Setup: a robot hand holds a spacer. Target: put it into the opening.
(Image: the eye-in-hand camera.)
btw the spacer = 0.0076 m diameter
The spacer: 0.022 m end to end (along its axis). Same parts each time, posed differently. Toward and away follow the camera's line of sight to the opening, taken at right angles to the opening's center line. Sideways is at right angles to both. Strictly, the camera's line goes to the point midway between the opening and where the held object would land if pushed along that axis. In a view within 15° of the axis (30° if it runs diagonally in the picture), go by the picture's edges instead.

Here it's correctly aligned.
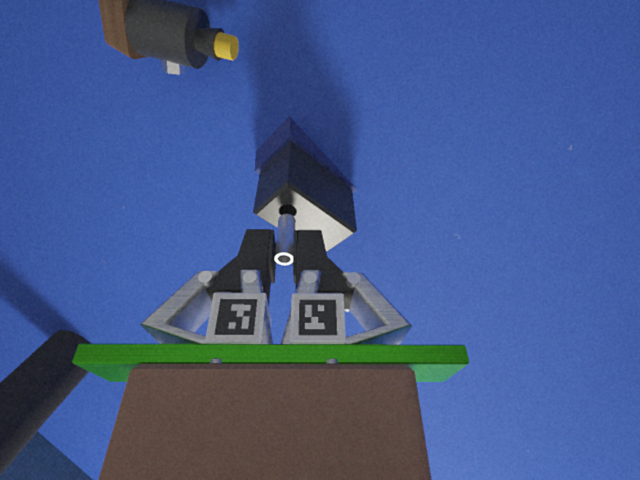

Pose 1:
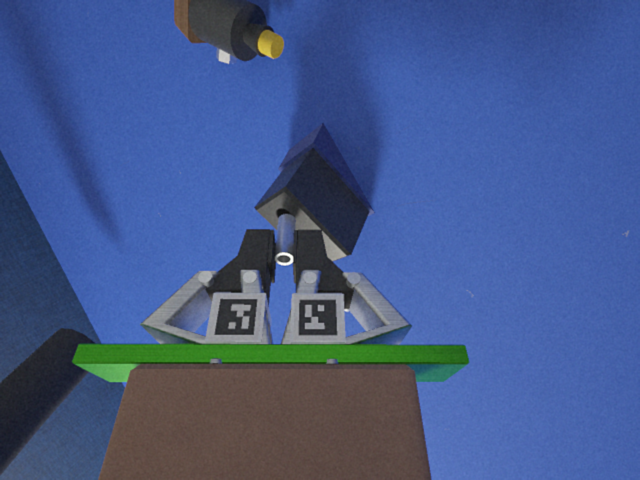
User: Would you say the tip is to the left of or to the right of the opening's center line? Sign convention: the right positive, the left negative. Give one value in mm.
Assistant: 2.3
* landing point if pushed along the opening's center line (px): [290, 215]
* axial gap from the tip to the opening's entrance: 3.2 mm
